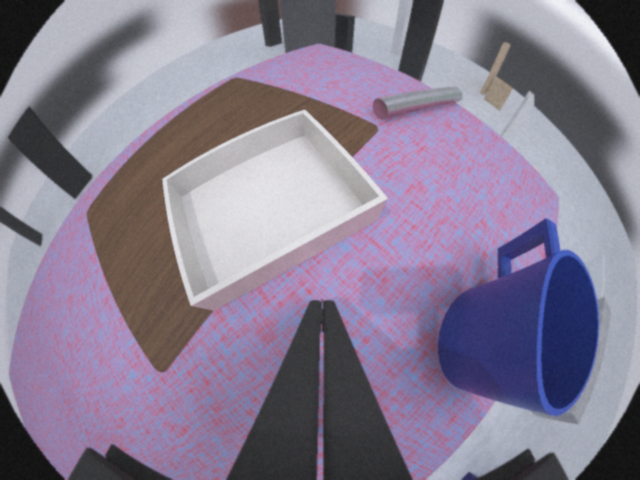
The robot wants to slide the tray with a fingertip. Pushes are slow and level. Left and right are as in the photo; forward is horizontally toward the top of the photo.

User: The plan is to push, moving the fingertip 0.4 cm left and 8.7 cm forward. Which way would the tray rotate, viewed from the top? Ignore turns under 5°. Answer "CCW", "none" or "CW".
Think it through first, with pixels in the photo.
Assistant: The push goes from (322, 304) to (315, 180).
In the photo, it goes mostly up.
The center of mass is at (261, 198). Projected to the push's height, it's at (256, 188).
The push's line passes right of the center of mass.
Pushing up, right of the center of mass, turns it counterclockwise.
Answer: CCW

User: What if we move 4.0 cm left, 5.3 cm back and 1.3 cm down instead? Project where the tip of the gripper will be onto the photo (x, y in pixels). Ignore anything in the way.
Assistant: (259, 384)

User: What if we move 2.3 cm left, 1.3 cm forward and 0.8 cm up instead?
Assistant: (280, 278)

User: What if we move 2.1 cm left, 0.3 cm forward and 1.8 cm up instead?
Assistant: (279, 294)
